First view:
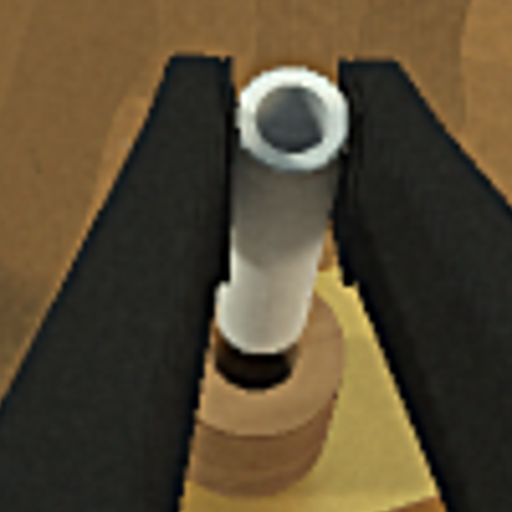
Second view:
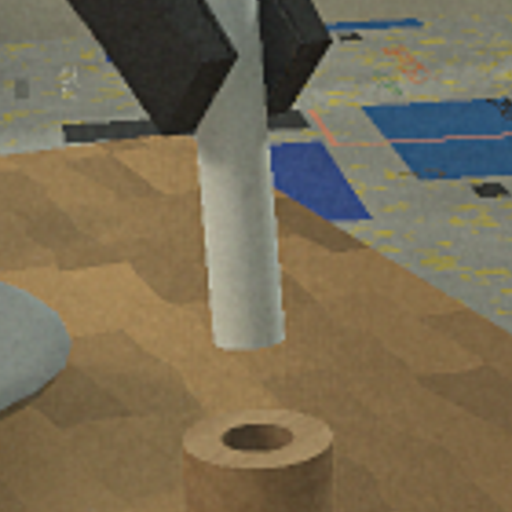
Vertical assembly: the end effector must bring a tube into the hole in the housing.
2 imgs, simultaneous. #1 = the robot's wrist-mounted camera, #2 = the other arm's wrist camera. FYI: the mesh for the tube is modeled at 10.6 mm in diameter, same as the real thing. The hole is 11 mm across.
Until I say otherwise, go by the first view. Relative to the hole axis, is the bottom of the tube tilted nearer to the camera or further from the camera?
further
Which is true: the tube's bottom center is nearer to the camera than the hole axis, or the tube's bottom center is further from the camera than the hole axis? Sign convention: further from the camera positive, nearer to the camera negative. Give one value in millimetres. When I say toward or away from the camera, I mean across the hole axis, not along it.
-2
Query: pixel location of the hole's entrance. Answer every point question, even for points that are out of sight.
[254, 350]
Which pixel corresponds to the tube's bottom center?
[261, 311]
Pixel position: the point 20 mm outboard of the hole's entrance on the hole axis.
[264, 282]
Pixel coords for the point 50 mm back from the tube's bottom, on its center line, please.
[289, 136]
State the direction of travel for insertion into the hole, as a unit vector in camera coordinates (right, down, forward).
[-0.01, 0.52, 0.85]
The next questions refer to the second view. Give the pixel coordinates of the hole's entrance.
[257, 437]
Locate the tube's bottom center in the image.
[249, 339]
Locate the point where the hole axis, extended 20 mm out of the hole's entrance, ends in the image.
[254, 313]
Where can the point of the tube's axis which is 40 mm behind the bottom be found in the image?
[226, 74]
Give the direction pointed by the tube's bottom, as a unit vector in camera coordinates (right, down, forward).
[0.10, 0.98, 0.17]
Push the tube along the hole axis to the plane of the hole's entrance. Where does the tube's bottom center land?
[251, 434]
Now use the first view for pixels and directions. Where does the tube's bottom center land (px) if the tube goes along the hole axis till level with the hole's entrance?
[254, 361]
